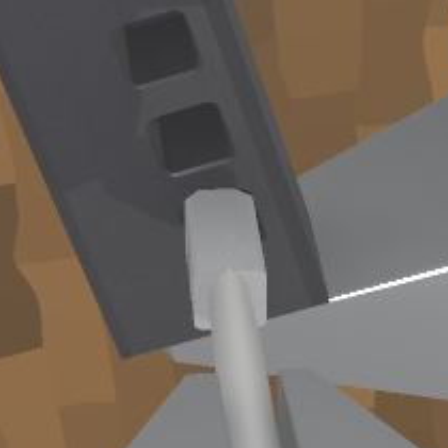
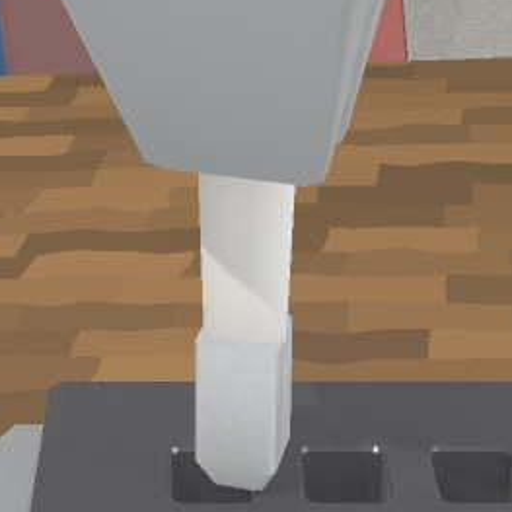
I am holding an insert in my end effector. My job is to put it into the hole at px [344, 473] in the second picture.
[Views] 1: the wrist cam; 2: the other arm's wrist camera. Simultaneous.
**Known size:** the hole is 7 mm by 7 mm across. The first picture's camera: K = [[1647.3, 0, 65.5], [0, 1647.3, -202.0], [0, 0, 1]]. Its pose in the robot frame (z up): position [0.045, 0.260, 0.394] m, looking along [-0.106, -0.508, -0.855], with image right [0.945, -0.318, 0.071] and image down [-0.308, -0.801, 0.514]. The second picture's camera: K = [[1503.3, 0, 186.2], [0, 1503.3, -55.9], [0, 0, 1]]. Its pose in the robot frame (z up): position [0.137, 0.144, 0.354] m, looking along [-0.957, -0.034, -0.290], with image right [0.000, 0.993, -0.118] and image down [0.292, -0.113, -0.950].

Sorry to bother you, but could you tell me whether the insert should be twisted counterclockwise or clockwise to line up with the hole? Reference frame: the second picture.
Counterclockwise

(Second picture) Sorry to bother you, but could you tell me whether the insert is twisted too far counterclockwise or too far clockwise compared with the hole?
Clockwise

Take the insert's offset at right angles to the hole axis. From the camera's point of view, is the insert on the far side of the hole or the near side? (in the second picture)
The near side

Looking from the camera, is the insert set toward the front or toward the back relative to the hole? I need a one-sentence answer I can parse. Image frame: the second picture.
It is set toward the front.

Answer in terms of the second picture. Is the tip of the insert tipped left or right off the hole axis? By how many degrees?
0°
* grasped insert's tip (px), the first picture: (216, 206)
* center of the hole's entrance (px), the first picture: (190, 139)
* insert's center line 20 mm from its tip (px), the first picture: (237, 352)
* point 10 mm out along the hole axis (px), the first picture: (200, 205)
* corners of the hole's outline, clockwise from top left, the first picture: (145, 122), (214, 101), (235, 157), (167, 177)
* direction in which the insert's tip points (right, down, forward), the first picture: [-0.01, -0.42, 0.91]
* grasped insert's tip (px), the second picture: (243, 472)
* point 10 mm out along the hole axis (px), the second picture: (348, 368)
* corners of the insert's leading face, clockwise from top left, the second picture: (224, 453), (274, 461), (262, 492), (211, 483)
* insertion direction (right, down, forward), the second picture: [0.00, 0.96, 0.28]
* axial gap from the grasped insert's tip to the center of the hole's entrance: 0.2 mm
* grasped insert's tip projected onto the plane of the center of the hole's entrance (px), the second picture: (243, 474)
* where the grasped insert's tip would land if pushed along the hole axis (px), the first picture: (216, 205)
